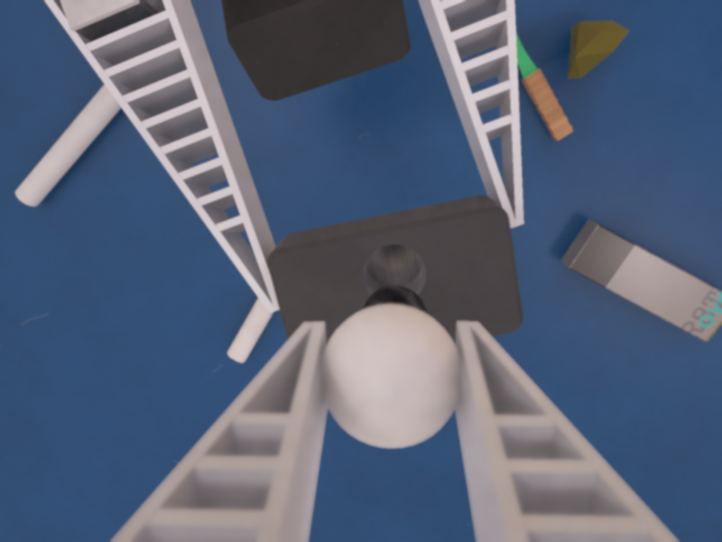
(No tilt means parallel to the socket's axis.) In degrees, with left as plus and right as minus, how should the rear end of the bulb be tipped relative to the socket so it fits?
-2°

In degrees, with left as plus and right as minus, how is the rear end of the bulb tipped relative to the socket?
+2°

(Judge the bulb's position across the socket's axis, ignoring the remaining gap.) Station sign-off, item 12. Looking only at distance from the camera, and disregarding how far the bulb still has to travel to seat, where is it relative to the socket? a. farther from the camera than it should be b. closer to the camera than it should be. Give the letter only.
a

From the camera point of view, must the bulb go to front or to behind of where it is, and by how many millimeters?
To front, 3.1 mm
